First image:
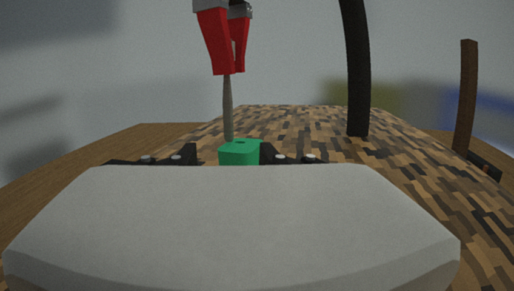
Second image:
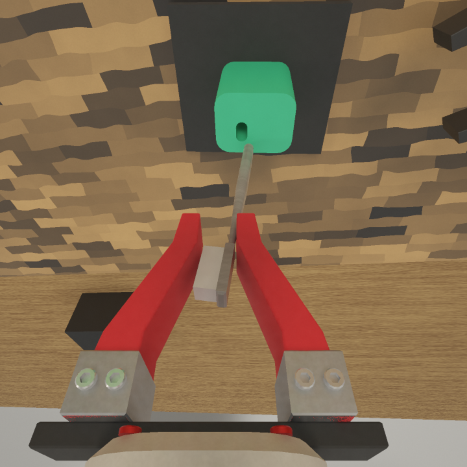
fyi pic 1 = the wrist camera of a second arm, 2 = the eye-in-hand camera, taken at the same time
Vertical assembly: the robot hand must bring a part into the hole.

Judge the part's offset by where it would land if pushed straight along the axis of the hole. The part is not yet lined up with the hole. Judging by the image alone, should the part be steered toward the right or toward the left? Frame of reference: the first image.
Toward the right
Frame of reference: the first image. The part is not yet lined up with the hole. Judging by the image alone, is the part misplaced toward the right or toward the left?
Toward the left
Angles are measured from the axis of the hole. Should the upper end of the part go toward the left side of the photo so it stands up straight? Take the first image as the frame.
Yes
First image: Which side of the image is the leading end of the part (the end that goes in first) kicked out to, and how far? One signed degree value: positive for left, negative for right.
2°
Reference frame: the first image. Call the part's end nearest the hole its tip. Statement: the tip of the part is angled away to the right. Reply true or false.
false
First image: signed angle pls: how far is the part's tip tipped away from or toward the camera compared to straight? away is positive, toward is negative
-4°
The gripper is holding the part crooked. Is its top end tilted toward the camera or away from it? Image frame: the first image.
away
